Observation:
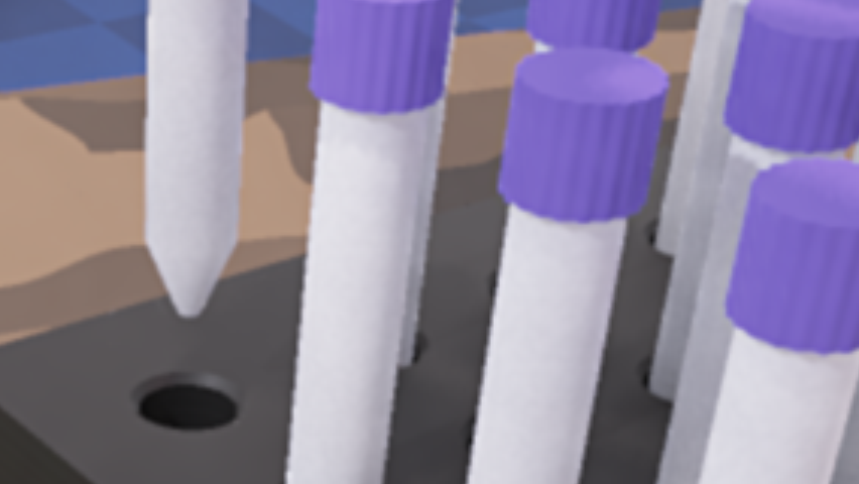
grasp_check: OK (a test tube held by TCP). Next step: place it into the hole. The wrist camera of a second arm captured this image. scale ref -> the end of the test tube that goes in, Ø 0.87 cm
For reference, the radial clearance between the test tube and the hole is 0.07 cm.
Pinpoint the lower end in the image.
(189, 311)
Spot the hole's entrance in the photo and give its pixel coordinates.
(188, 400)
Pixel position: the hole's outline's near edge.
(187, 426)
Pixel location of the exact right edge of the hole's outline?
(238, 402)
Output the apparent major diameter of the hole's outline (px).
100 px
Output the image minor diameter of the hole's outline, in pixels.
50 px
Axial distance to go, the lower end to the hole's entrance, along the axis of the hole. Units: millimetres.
10.2 mm
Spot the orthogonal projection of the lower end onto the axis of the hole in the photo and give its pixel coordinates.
(194, 307)
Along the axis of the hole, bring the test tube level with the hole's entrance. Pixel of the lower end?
(184, 404)
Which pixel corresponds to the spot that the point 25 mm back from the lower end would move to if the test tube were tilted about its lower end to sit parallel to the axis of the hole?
(203, 56)
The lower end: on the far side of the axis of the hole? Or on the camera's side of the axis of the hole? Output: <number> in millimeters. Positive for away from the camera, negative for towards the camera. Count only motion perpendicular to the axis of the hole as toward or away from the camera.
-0.8
